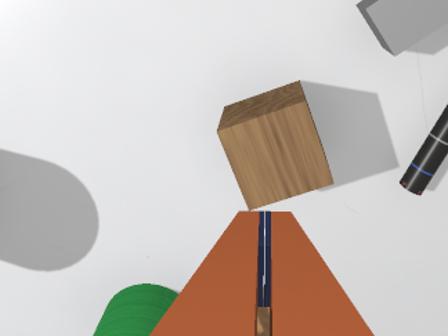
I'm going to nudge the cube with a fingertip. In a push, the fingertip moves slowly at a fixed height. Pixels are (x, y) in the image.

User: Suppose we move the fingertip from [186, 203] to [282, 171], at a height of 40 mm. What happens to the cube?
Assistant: It slides, and turns counterclockwise by about 30° (seen from above).

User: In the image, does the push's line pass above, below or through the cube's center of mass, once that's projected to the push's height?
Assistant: Below it

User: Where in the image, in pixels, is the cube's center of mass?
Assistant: [275, 142]

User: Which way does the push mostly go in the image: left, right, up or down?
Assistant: right
